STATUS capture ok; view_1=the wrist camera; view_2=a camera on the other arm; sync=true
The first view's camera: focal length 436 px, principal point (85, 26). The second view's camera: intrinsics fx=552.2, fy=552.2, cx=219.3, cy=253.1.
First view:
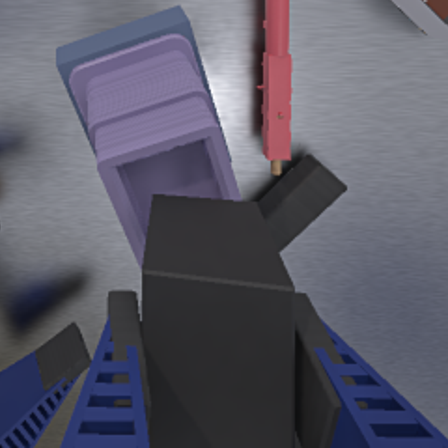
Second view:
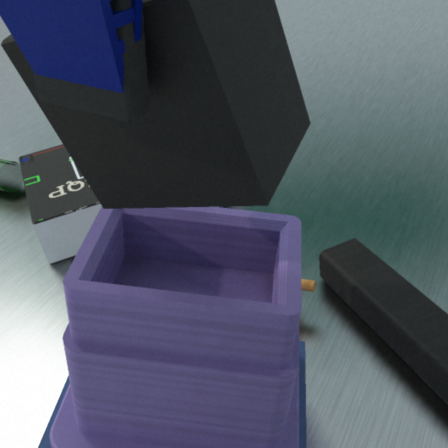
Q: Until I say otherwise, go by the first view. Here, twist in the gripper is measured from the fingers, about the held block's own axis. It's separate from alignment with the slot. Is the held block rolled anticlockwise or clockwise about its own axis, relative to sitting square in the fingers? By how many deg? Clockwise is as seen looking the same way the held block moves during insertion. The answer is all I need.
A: 1° anticlockwise
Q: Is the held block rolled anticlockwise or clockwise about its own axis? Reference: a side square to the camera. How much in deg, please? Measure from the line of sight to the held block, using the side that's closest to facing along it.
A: 6° clockwise
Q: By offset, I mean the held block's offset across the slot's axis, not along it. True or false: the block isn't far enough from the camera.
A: False
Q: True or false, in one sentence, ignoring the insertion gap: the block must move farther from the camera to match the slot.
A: False, it must not move farther from the camera.
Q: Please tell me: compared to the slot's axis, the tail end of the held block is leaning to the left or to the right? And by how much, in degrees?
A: 6° left
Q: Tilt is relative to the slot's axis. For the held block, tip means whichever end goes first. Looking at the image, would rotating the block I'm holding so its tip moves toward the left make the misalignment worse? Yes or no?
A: No
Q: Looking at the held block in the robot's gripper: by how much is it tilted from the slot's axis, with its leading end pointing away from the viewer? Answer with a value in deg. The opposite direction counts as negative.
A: 23
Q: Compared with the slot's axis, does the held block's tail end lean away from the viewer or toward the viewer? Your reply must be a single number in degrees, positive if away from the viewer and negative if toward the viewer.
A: -23
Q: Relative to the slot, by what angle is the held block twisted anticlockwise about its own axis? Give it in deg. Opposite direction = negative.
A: -18
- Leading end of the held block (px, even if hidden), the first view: (202, 272)
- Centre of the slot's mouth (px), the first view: (179, 209)
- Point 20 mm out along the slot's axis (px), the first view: (196, 263)
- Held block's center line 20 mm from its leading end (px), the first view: (207, 321)
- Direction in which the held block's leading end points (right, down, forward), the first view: [0.21, 0.01, 0.98]
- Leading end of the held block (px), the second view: (205, 168)
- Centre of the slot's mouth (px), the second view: (192, 248)
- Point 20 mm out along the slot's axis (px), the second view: (195, 175)
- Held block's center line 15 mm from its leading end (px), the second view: (178, 108)
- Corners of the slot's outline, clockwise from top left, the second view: (121, 207), (281, 225), (277, 297), (89, 275)
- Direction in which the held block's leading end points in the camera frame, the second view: [0.35, 0.71, 0.61]
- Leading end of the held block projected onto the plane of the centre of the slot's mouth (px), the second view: (201, 246)
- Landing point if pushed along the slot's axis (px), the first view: (184, 213)
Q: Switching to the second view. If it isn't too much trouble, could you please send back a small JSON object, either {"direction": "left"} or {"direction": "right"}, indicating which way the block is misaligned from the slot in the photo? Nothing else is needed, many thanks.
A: {"direction": "right"}
